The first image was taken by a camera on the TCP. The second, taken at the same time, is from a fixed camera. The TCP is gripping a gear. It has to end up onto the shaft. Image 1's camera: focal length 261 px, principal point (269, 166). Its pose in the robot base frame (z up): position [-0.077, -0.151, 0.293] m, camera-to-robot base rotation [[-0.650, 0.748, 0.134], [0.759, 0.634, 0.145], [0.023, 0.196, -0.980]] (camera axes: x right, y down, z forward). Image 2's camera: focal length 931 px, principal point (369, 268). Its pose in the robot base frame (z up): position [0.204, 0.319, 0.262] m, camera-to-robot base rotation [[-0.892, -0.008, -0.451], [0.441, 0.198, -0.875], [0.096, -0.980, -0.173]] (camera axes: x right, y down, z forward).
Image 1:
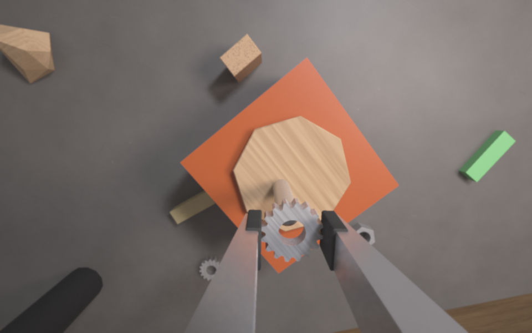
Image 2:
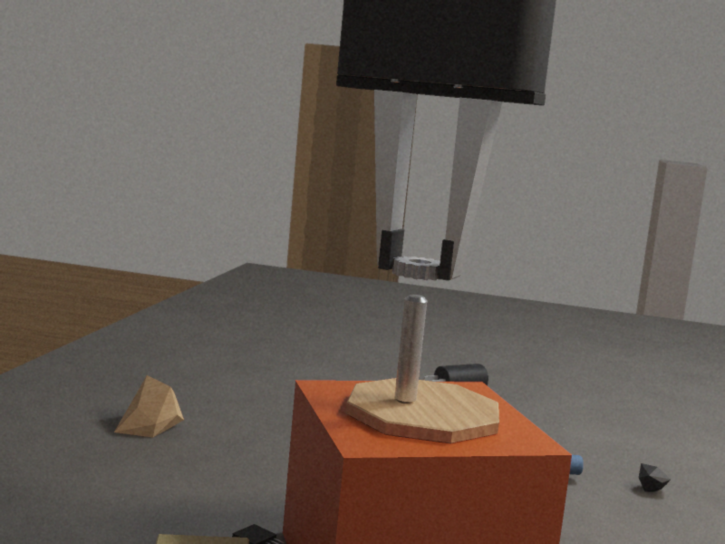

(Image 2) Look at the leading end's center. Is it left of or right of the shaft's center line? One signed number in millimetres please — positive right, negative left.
0
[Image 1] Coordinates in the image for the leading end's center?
(290, 226)
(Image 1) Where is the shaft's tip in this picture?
(288, 216)
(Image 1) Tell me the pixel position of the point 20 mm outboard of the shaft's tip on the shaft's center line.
(292, 234)
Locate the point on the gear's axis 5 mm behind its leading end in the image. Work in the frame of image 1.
(291, 230)
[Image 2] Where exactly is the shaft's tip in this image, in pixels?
(416, 296)
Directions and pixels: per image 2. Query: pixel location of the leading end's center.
(418, 274)
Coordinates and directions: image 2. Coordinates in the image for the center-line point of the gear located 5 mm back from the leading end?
(419, 265)
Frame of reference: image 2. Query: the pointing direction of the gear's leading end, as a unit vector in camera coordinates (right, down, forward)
[-0.10, 0.98, 0.17]
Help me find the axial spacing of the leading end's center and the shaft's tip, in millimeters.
12
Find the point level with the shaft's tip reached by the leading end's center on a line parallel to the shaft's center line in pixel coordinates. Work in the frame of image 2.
(416, 296)
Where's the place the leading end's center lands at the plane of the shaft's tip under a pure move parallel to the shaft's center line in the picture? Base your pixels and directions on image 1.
(288, 216)
